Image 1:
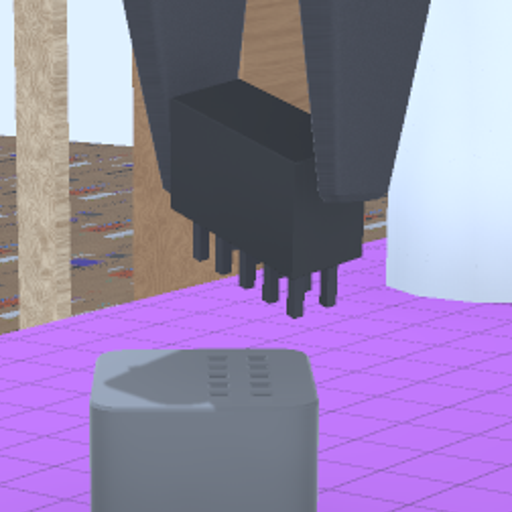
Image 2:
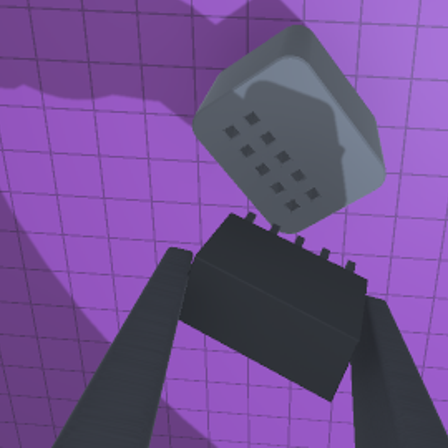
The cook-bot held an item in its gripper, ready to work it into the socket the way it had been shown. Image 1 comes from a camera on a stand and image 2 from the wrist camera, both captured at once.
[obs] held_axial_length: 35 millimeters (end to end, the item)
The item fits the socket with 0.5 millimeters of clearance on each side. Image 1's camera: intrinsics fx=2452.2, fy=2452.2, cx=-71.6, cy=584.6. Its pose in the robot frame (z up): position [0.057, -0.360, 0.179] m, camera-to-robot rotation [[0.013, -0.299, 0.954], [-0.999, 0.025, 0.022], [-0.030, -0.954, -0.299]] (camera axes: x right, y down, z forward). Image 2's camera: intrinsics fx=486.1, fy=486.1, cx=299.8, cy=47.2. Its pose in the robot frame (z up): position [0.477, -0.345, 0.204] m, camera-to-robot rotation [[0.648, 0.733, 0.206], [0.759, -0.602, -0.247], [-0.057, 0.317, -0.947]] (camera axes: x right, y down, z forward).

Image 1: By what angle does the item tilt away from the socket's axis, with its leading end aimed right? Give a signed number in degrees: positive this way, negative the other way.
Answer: 0
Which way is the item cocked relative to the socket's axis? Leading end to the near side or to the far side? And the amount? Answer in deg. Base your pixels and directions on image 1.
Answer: 16° to the far side
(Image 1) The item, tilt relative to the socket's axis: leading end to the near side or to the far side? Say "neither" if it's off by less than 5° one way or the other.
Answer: Far side
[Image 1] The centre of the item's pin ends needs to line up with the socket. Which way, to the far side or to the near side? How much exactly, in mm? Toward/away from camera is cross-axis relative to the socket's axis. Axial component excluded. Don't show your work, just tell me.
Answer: 21.3 mm to the near side
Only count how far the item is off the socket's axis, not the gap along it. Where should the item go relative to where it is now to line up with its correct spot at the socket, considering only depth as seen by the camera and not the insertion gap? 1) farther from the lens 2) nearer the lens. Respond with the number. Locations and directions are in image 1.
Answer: 2
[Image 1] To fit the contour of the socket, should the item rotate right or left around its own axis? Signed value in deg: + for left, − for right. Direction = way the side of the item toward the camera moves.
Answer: 35
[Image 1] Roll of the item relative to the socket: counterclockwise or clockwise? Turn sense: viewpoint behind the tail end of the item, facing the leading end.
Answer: Counterclockwise
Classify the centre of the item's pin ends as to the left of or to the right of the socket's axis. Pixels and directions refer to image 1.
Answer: Right
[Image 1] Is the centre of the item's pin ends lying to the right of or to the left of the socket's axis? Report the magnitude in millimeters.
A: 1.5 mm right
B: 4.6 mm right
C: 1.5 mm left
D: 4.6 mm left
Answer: B
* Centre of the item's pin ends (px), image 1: [263, 281]
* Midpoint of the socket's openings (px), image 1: [238, 375]
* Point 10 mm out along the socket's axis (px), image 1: [239, 325]
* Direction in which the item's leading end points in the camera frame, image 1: [0.06, 0.84, 0.54]
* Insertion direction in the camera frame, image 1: [0.03, 0.95, 0.30]
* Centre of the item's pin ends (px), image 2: [295, 251]
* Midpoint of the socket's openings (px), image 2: [272, 164]
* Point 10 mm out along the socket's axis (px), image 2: [268, 182]
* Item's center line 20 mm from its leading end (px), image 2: [278, 290]
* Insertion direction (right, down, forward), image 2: [0.06, -0.32, 0.95]
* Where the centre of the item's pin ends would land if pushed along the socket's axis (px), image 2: [298, 219]
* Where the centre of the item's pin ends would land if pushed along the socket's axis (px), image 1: [262, 352]
